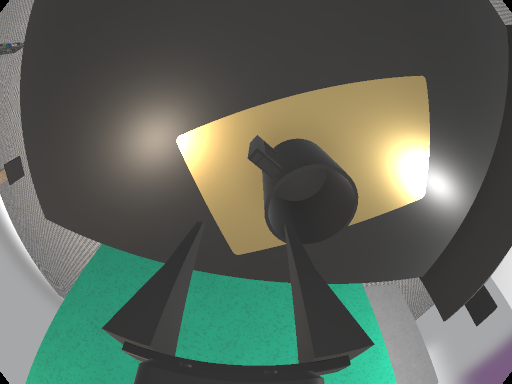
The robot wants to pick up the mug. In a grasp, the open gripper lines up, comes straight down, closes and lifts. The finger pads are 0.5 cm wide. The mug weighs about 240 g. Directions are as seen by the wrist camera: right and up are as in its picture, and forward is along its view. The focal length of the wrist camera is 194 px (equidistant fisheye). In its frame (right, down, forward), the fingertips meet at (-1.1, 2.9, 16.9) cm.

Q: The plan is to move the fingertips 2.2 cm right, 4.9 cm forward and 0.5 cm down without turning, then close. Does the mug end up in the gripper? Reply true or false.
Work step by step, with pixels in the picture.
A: Open fingertips: (234, 221) and (297, 222)
Their height above the table: 4.8 cm
Way in: a finger hits the mug at (303, 244).
Answer: false

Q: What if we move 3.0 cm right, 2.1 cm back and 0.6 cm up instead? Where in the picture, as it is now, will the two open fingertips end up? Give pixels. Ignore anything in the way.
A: (233, 220) and (324, 221)

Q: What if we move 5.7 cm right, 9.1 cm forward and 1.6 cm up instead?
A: (263, 200) and (315, 201)

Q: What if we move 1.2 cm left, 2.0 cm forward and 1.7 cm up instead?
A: (197, 203) and (269, 204)

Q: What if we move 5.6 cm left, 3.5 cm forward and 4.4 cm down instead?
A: (168, 253) and (227, 258)
